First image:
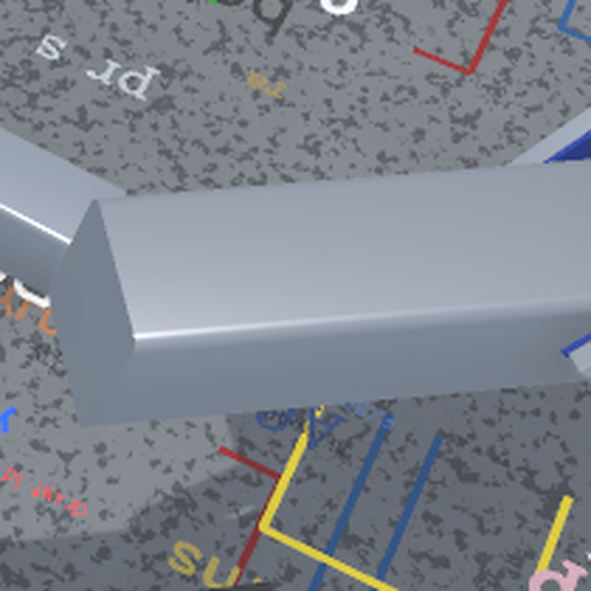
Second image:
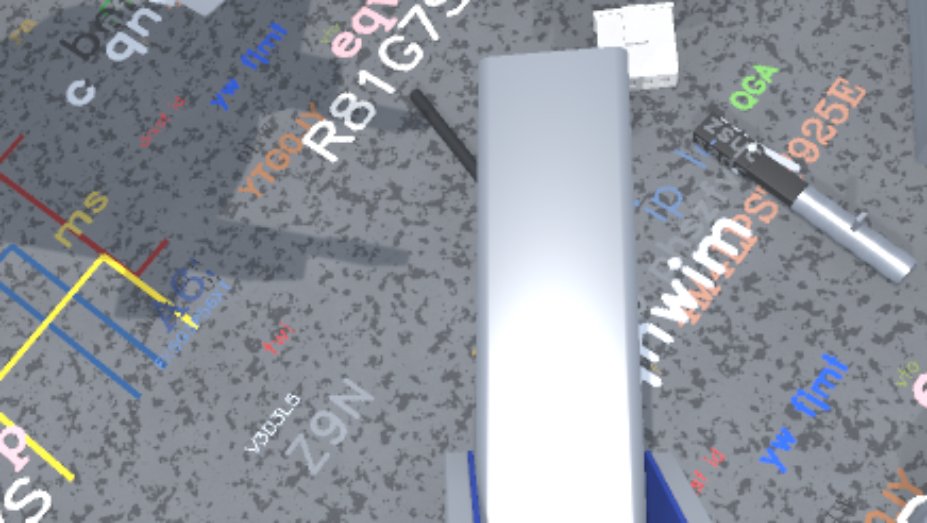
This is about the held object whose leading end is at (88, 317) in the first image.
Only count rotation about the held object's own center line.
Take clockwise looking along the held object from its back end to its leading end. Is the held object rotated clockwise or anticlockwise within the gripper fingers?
Anticlockwise

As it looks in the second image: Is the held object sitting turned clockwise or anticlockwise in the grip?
Anticlockwise

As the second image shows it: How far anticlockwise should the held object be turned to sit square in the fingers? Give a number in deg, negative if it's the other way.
-9.6
